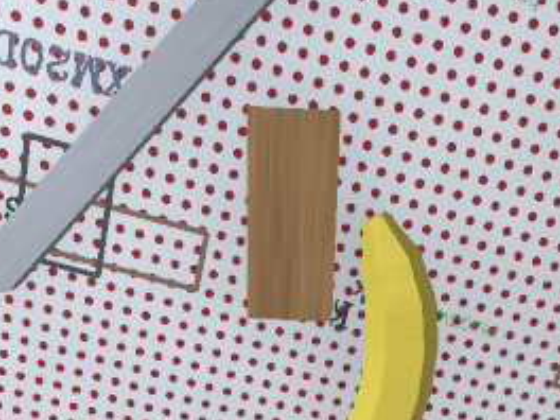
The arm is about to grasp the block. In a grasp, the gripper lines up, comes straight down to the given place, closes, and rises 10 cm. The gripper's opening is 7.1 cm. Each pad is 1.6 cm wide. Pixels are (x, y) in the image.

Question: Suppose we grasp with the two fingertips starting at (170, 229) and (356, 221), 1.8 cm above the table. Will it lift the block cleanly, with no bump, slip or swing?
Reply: Yes
